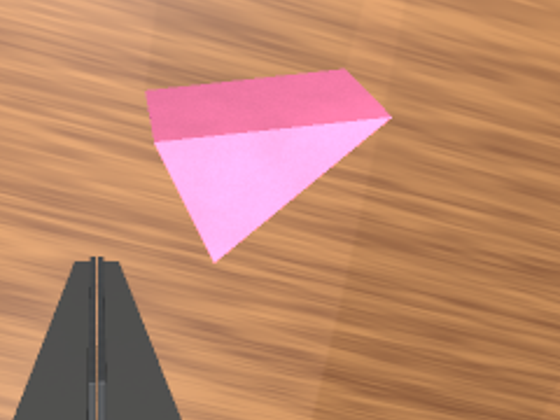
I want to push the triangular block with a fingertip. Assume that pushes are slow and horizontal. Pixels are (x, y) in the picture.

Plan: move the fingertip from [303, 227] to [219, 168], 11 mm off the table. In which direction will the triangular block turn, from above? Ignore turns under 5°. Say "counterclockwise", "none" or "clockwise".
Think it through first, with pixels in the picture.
In the picture, it goes mostly left.
The center of mass is at [239, 146]. Projected to the push's height, it's at [234, 134].
The push's line passes below the center of mass.
Pushing left, below the center of mass, turns it clockwise.
Answer: clockwise
